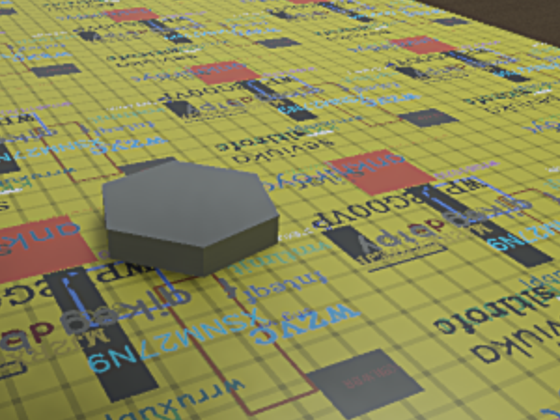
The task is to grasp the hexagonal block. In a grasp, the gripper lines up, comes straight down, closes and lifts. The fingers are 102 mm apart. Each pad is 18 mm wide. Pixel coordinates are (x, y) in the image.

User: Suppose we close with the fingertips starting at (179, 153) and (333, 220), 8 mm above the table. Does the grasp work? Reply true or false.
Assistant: false
